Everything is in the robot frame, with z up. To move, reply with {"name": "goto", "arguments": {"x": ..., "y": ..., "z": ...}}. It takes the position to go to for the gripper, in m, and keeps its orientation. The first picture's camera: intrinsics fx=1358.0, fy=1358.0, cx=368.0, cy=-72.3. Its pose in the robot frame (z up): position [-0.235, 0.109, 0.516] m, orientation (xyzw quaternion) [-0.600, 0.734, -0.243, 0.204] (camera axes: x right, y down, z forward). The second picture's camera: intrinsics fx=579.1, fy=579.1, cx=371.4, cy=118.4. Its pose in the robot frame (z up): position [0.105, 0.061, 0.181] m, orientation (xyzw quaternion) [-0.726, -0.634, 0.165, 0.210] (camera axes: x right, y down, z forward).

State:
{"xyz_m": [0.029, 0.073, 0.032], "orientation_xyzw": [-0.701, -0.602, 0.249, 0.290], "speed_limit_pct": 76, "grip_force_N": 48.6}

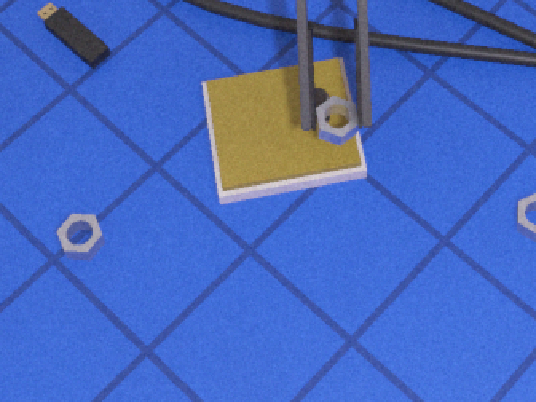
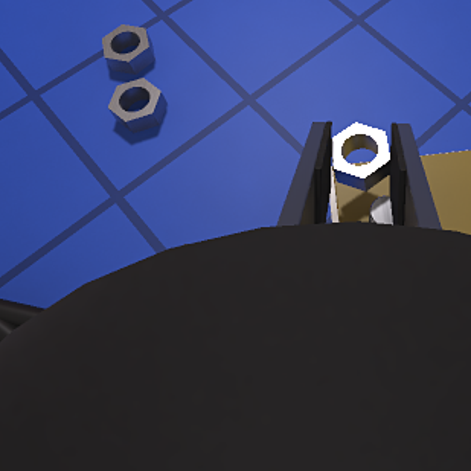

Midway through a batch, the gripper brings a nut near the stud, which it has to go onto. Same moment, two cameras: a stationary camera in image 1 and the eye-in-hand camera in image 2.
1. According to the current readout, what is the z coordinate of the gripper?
0.032 m

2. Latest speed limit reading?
76%

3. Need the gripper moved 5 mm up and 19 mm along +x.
{"name": "goto", "arguments": {"x": 0.048, "y": 0.073, "z": 0.037}}
